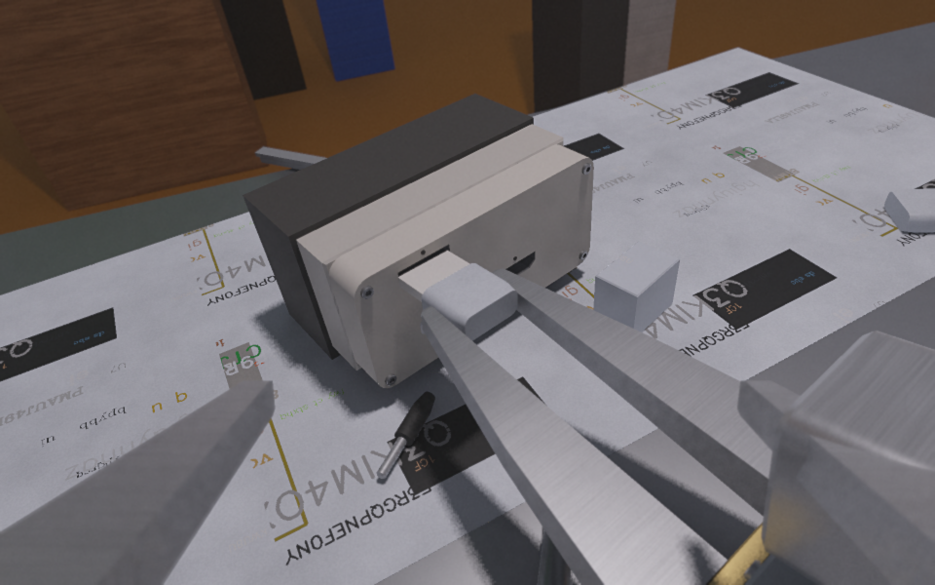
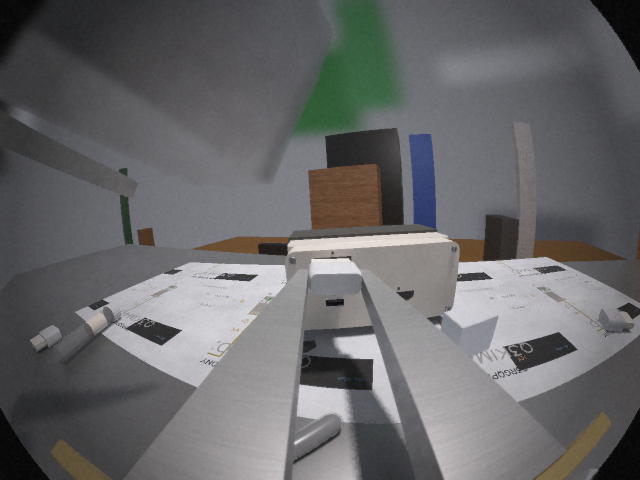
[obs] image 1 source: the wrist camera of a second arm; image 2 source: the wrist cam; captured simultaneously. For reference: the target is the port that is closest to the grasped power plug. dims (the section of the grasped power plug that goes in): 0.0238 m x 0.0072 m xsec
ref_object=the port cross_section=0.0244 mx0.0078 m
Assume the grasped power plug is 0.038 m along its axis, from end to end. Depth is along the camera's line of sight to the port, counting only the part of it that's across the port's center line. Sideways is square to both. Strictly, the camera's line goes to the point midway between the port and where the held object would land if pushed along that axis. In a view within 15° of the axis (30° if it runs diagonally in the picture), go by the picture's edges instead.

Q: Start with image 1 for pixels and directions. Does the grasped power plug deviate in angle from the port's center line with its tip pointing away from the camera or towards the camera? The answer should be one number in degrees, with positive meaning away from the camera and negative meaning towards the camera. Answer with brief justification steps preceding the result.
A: Tip at [424, 271]
30 mm back along its center line: [477, 305]
If it were straight, that would be at [474, 308]
The difference has a component of 0.4 px away from the camera
At about 1.72 px/mm, that's 0.4 / 1.72 = 0.2 mm
Its tail end leans asin(0.2 / 30) = 0° that way
So: 0
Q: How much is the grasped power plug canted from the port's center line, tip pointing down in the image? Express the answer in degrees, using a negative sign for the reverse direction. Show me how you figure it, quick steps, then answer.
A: Tip at [424, 271]
30 mm back along its center line: [477, 305]
If it were straight, that would be at [474, 308]
The difference has a component of 4.1 px up in the image
At about 2.86 px/mm, that's 4.1 / 2.86 = 1.4 mm
Its tail end leans asin(1.4 / 30) = 3° that way, so its tip points down in the image
So: 3
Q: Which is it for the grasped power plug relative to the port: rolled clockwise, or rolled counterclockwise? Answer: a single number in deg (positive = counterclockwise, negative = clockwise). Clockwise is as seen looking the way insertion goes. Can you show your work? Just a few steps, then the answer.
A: Across its tip, its midline runs from [399, 284] to [448, 257]
Matched to the port, that would run from [399, 286] to [447, 256]
So it's rolled about 3° clockwise
So: -3
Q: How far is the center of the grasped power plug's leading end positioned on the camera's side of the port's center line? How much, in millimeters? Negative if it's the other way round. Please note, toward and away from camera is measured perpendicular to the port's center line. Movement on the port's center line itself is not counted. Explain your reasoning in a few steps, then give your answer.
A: Image 1: tip at [424, 271], port at [425, 266]
Image 2: tip at [330, 264], port at [333, 262]
Let g be the gap along the axis, d the offset away from image 1's camera, and s the offset downward in image 1
s ≈ 1.8 mm
In image 1 it looks 0.8 mm out along the axis: 0.73 g + 0.68 d = 0.8
In image 2 it looks 0.5 mm out along the axis: 0.28 g + 0.87 d + 0.41 s = 0.5
Solving: g = 1.9 mm, d = -0.9 mm
So: 0.9
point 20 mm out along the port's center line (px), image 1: [457, 290]
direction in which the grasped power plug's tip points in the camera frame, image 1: [-0.66, -0.43, 0.61]
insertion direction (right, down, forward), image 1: [-0.63, -0.47, 0.62]
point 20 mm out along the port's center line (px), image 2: [334, 272]
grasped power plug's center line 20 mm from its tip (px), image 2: [333, 273]
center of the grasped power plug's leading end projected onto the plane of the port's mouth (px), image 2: [330, 263]
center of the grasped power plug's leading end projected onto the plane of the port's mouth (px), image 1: [421, 268]
